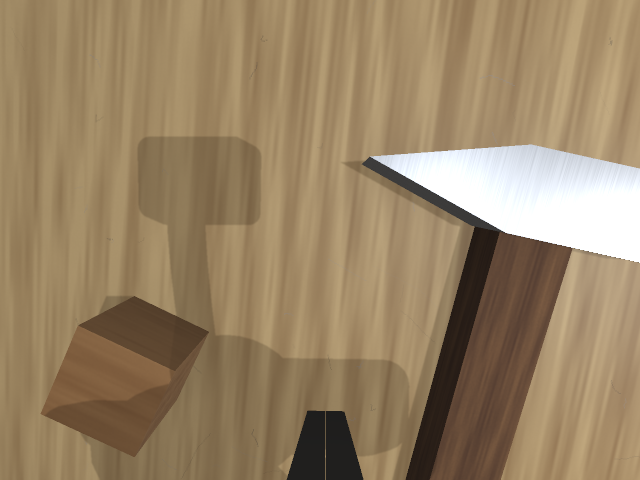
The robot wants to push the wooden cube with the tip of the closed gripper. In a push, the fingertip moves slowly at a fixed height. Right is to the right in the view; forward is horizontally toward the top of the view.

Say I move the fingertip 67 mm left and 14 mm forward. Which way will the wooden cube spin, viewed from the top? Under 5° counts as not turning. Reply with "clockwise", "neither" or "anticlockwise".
neither

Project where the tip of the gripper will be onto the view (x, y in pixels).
(151, 382)

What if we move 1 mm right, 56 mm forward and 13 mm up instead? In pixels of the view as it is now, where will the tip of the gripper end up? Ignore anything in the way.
(330, 284)
